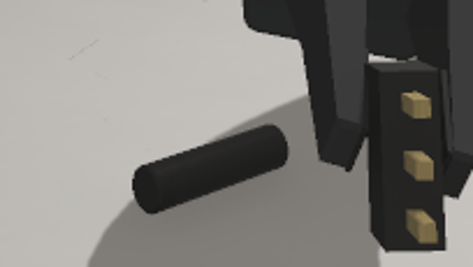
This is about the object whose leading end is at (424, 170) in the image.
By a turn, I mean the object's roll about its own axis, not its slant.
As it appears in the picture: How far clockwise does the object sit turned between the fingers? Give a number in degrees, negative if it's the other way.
-16
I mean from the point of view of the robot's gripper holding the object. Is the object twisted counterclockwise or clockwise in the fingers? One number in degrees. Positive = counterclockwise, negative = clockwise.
-16
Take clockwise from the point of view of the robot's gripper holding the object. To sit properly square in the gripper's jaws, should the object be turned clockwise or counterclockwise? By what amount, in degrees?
Counterclockwise, 16 degrees
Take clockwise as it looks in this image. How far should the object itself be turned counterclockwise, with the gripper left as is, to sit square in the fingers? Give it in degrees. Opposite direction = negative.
-16
